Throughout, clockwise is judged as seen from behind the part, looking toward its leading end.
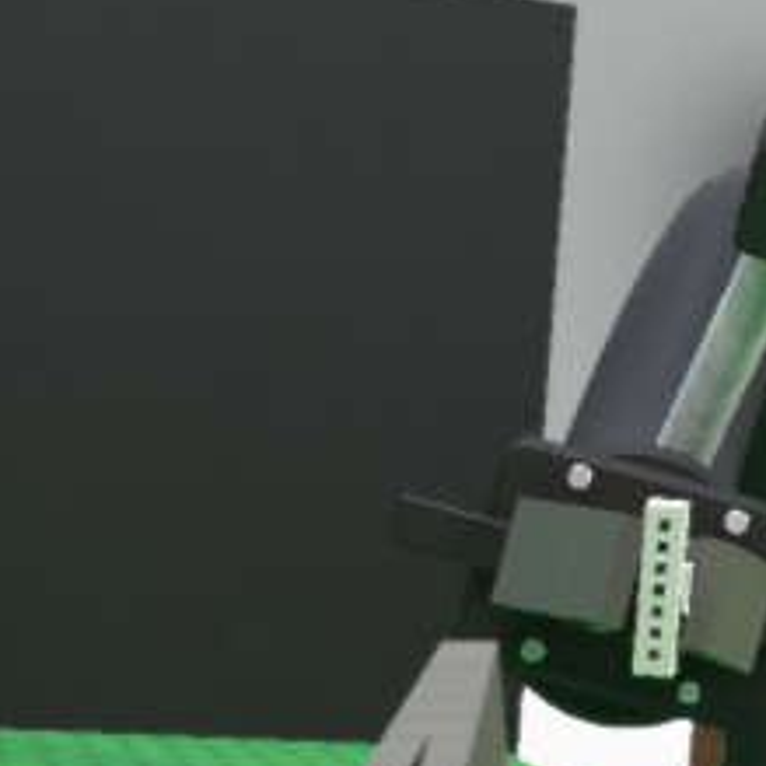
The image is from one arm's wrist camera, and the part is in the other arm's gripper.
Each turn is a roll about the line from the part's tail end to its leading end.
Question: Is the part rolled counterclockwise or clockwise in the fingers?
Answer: clockwise

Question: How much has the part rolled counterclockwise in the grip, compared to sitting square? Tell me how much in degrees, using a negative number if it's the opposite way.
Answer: -11
